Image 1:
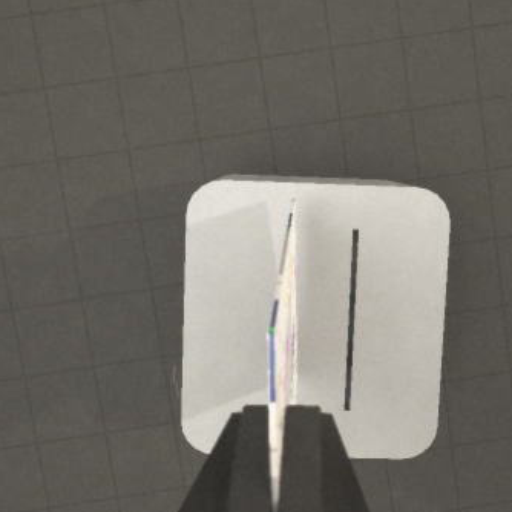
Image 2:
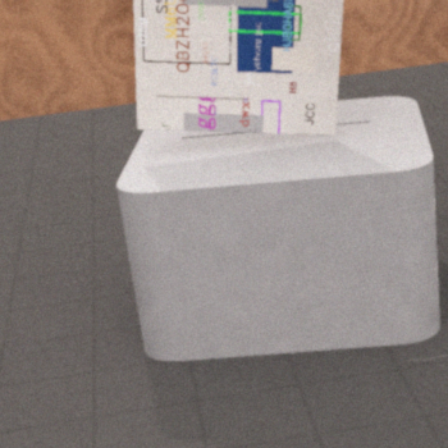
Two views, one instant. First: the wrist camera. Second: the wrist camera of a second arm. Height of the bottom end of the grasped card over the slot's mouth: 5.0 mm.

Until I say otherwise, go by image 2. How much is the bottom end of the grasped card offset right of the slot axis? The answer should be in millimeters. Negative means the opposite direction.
-10.9

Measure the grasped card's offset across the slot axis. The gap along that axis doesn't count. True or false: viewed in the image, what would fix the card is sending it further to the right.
True

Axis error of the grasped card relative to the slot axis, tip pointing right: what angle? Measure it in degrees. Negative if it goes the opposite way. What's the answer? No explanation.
-8

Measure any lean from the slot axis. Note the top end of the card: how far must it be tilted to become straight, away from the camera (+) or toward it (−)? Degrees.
4°

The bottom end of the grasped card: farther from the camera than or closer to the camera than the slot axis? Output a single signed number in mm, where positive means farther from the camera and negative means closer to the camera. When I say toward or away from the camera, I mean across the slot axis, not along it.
-16.6

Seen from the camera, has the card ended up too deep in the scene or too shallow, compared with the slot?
Too shallow

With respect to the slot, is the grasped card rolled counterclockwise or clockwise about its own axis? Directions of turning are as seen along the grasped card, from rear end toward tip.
Counterclockwise

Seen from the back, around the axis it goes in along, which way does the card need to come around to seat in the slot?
Clockwise
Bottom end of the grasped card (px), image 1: (294, 291)
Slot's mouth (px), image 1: (351, 321)
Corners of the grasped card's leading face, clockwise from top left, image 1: (291, 203), (295, 203), (297, 373), (293, 373)
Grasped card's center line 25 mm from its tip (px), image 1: (291, 328)
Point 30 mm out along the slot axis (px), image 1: (367, 355)
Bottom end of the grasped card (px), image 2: (236, 132)
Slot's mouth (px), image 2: (275, 129)
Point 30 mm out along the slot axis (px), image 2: (264, 23)
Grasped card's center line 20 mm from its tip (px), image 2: (237, 59)
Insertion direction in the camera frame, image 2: [0.09, 0.89, 0.45]
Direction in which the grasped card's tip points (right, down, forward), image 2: [-0.04, 0.86, 0.51]
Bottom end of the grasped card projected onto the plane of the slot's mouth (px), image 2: (238, 149)
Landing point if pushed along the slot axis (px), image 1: (293, 287)

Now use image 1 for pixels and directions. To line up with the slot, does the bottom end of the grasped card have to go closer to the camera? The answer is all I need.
No

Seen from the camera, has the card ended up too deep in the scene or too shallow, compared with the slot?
Too shallow
